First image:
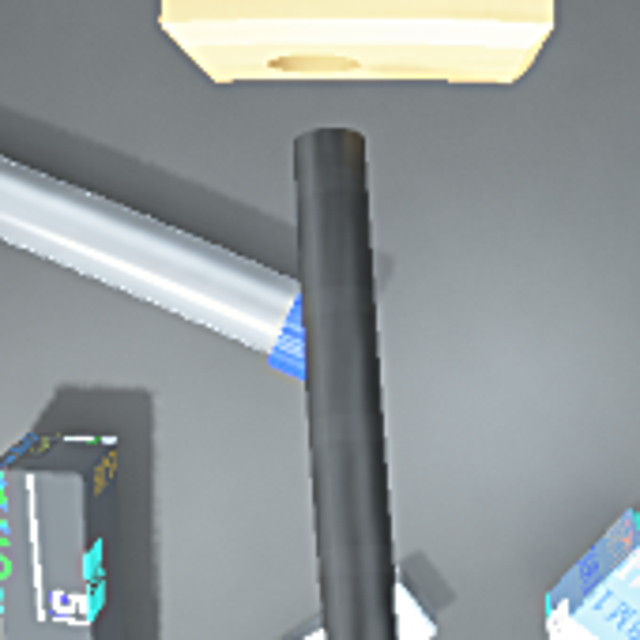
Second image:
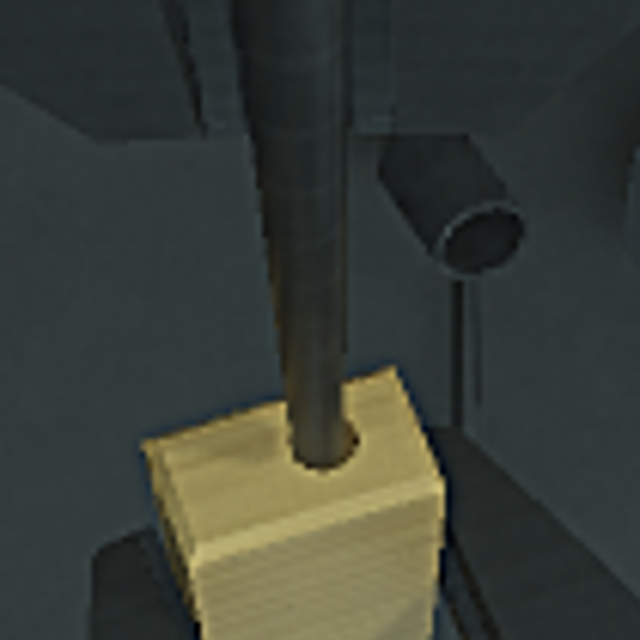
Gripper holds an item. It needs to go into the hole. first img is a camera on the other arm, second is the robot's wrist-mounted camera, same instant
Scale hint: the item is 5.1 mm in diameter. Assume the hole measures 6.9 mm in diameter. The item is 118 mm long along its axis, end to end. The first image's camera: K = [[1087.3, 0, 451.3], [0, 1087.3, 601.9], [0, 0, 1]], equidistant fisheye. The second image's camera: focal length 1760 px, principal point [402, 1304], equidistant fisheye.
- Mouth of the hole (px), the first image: [313, 64]
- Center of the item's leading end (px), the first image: [328, 142]
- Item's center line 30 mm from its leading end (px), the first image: [355, 563]
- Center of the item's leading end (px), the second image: [317, 439]
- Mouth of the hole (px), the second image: [322, 441]
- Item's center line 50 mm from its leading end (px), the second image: [308, 279]
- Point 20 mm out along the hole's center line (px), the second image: [319, 332]
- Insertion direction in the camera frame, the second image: [-0.03, 0.03, 1.00]
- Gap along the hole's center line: 0.65 cm
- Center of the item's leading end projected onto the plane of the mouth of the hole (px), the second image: [318, 471]
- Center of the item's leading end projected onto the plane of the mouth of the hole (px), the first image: [331, 54]
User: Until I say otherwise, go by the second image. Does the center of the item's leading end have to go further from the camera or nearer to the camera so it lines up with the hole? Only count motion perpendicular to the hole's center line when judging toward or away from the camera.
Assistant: Further
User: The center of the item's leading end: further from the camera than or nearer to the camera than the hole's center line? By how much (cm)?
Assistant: Nearer, 0.35 cm
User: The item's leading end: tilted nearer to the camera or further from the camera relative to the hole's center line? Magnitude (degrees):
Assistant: Further, 17°
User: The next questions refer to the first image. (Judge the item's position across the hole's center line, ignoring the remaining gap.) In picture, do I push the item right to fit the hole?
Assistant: No
